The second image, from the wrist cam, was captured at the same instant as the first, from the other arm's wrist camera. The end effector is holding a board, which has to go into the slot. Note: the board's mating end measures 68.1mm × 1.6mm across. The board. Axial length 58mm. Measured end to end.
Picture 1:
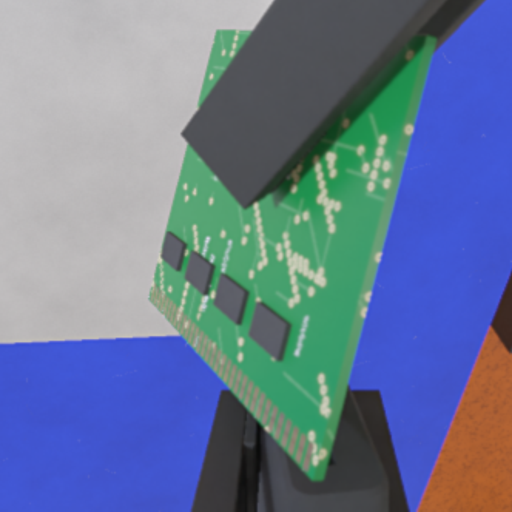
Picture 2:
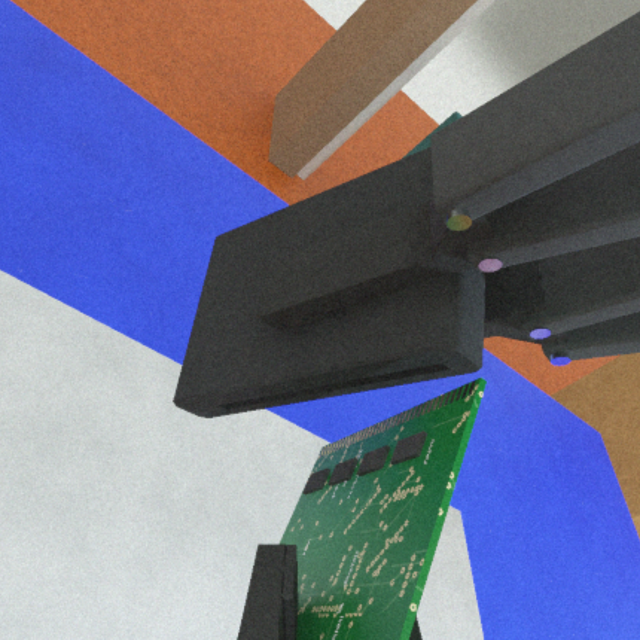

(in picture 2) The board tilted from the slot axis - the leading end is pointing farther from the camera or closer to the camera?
Farther

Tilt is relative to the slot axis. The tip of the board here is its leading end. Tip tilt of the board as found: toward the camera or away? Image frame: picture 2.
As found, the tip is tilted 9° away from the camera.

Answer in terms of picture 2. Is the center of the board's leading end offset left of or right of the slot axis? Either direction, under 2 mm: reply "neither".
Right

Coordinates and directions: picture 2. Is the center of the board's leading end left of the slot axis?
No

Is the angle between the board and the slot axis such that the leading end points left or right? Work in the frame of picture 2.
Right

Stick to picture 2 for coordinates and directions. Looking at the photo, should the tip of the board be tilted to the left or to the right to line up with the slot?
To the left.

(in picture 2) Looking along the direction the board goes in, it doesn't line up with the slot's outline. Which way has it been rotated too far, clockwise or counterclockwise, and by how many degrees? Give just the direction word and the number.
counterclockwise 21

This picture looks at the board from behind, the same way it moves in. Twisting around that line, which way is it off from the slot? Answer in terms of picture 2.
Counterclockwise.

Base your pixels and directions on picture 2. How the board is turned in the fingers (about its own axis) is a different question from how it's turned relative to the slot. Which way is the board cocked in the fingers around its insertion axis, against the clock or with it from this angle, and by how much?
With the clock, 31°

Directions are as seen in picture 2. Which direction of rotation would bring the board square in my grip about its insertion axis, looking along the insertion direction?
Counterclockwise

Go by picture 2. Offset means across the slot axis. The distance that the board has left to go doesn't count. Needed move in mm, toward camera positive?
4.1 mm

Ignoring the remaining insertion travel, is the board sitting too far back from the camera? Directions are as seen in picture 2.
Yes.
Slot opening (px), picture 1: (293, 352)
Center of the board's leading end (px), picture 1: (214, 368)
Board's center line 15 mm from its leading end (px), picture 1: (236, 281)
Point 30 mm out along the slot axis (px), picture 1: (290, 194)
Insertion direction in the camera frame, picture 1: [0.02, 0.99, 0.15]
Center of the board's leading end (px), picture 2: (391, 418)
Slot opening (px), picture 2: (320, 389)
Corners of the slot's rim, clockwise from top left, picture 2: (218, 405), (442, 363), (451, 369), (227, 409)
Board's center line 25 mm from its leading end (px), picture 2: (354, 515)
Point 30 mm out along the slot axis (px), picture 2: (300, 520)
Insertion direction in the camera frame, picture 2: [0.14, -0.86, 0.50]
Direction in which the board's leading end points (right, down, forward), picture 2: [0.38, -0.71, 0.59]
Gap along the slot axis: 3.4 mm
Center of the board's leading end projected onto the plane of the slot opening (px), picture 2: (392, 405)
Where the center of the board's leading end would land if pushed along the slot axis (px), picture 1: (214, 387)

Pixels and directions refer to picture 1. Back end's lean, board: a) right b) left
a

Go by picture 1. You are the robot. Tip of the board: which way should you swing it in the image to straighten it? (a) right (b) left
a
